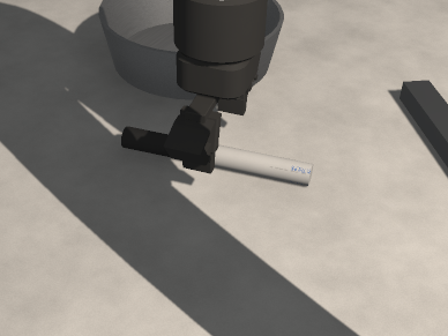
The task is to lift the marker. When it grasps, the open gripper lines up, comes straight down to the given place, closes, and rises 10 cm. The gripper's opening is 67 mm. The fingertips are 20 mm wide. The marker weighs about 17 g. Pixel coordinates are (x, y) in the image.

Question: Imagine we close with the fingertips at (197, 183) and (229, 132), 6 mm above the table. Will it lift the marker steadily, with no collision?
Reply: Yes.
